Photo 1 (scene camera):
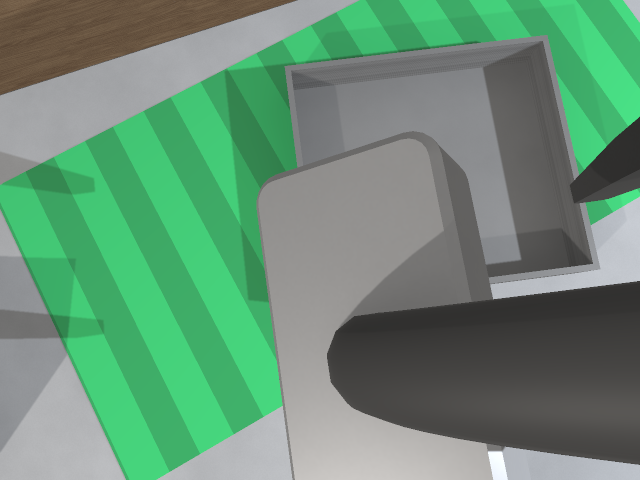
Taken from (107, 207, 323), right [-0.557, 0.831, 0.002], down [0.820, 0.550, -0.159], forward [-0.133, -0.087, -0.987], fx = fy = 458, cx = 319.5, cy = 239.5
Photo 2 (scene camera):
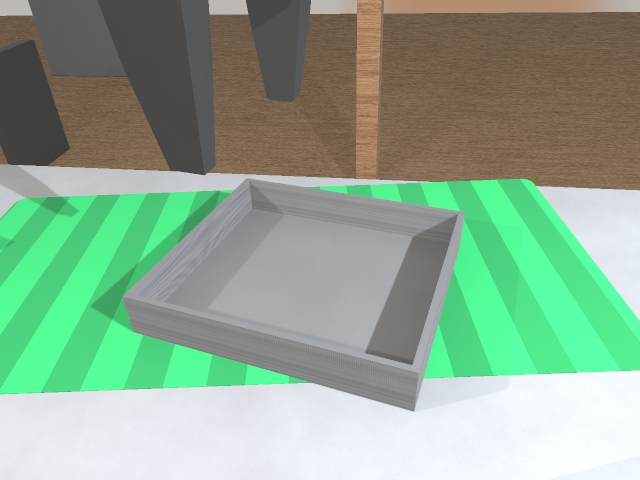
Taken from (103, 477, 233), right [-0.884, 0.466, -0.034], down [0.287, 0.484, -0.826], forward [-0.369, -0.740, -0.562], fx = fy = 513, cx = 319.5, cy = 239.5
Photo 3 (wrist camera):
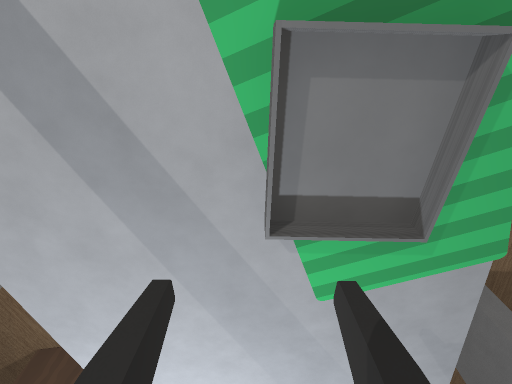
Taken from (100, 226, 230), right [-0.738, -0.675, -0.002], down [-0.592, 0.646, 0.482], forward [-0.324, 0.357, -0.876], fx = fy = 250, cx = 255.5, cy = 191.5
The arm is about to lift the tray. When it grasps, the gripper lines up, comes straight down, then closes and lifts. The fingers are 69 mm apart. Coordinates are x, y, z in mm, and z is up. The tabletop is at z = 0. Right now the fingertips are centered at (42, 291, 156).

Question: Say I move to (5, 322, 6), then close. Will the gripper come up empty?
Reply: No

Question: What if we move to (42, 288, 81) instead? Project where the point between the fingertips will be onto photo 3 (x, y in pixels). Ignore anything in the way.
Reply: (258, 197)

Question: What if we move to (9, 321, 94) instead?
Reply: (260, 261)
